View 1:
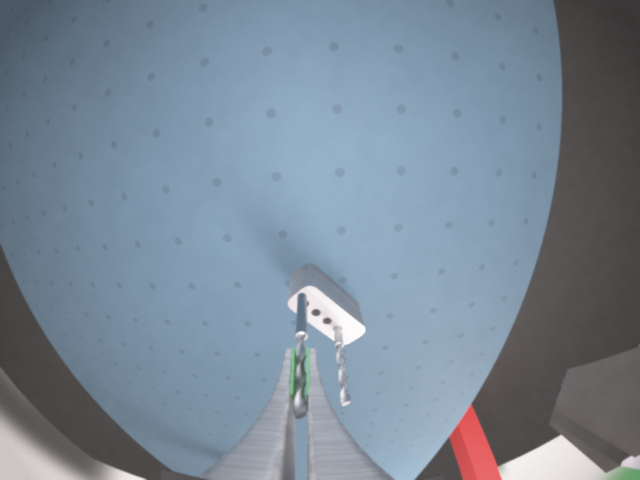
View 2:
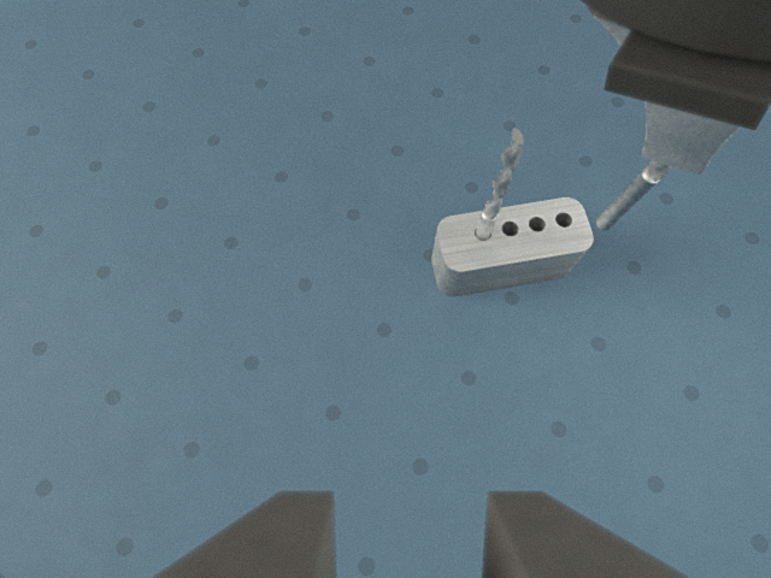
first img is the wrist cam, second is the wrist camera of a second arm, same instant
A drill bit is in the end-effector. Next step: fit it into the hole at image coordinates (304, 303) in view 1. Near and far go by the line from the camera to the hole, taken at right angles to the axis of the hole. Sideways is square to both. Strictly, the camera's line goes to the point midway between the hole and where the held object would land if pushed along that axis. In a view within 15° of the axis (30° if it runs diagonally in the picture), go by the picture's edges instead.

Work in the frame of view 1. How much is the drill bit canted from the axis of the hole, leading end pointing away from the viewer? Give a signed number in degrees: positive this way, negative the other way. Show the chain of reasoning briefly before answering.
Leading end at (302, 296)
50 mm back along its center line: (301, 358)
If it were straight, that would be at (299, 362)
The difference has a component of 4.2 px toward the viewer
At about 1.43 px/mm, that's 4.2 / 1.43 = 2.9 mm
Its tail end leans asin(2.9 / 50) = 3° that way, so its leading end points away from the viewer
=> +3
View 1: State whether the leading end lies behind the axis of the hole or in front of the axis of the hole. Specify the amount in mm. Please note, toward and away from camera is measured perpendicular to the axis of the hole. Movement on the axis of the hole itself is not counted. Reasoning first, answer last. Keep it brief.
View 1: leading end at (302, 296), hole at (304, 303)
View 2: leading end at (603, 223), hole at (563, 219)
Let g be the gap along the axis, d the offset away from view 1's camera, and s the offset to the right in view 1
s ≈ -1.4 mm
In view 1 it looks -4.3 mm out along the axis: 0.62 g + 0.78 d + 0.01 s = -4.3
In view 2 it looks 12.6 mm across the axis (right is positive): -1.0 d - 0.05 s = 12.6
Solving: g = 8.9 mm, d = -12.5 mm
=> in front, 12.5 mm
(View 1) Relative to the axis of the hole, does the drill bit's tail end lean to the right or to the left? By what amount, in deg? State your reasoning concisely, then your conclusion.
Leading end at (302, 296)
50 mm back along its center line: (301, 358)
If it were straight, that would be at (299, 362)
The difference has a component of 1.6 px to the right
At about 2.3 px/mm, that's 1.6 / 2.3 = 0.7 mm
Its tail end leans asin(0.7 / 50) = 1° that way, so its leading end points to the left
=> right, 1°
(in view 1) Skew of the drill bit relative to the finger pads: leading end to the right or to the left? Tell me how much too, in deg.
left, 2°
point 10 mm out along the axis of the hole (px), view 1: (303, 313)
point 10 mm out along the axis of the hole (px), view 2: (572, 206)
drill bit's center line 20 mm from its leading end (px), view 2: (628, 198)
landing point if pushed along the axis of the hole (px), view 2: (594, 234)
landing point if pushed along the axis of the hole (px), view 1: (302, 287)
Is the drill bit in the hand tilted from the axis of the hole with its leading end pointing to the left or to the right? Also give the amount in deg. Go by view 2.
left, 3°
